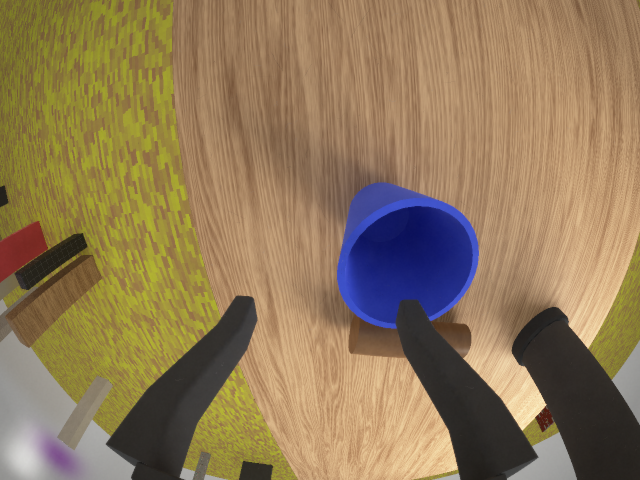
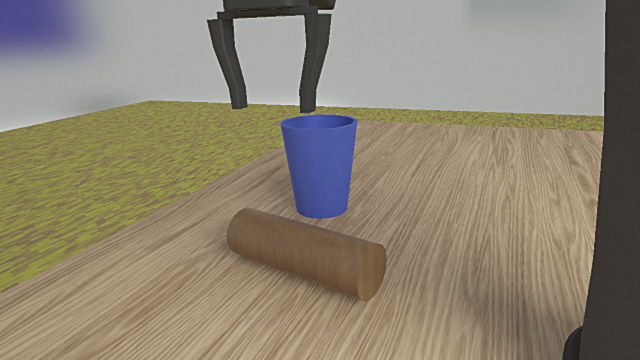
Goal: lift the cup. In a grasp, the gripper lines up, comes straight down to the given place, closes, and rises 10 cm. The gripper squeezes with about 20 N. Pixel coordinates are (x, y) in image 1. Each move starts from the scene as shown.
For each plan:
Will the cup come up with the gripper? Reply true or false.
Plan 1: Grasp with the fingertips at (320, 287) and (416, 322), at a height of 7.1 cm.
false
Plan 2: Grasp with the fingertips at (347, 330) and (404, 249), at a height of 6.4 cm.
true
